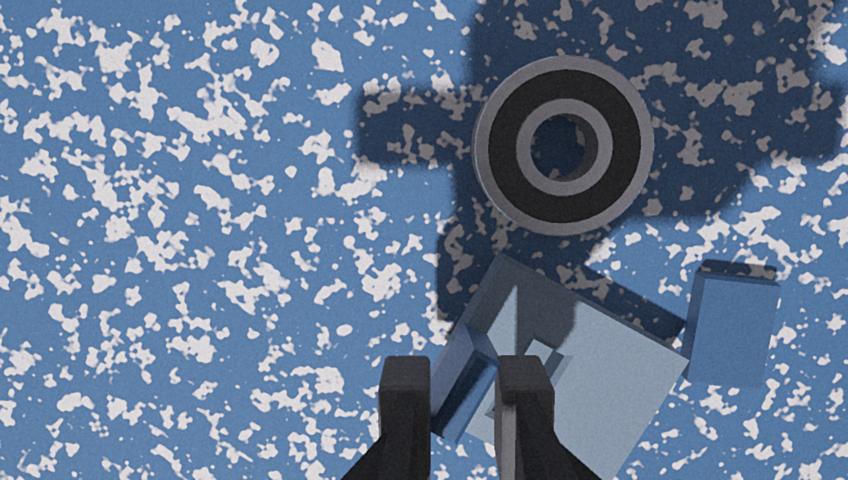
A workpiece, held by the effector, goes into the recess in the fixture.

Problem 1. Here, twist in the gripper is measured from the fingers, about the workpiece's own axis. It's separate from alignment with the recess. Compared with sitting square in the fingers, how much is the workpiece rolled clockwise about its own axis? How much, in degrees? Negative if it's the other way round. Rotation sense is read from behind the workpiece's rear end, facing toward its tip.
+30.0
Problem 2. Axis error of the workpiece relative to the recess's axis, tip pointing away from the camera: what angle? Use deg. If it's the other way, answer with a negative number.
+4.7
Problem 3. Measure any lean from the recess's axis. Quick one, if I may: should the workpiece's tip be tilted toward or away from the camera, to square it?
Toward
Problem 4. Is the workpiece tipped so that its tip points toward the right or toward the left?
Its tip points toward the left.
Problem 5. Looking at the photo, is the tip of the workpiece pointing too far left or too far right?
It's pointing too far left.
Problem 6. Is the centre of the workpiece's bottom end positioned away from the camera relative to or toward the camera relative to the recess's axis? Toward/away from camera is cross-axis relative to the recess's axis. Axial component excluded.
Toward
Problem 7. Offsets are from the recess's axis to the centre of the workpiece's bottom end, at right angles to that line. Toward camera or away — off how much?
10 mm toward the camera.
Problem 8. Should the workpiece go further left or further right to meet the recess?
right
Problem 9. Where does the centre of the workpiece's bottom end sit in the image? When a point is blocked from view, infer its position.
[456, 361]
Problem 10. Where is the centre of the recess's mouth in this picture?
[528, 385]
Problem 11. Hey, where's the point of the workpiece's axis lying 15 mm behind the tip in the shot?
[461, 381]
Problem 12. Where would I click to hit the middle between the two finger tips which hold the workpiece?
[462, 404]
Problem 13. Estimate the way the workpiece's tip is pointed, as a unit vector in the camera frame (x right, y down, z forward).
[-0.01, -0.07, 1.00]
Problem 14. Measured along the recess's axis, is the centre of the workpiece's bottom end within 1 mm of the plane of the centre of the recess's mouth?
Yes
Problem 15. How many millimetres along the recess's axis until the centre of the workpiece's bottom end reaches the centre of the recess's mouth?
1 mm
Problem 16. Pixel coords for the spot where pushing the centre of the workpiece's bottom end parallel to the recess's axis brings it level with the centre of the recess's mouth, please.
[456, 359]
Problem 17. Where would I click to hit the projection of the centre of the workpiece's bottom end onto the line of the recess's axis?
[529, 387]
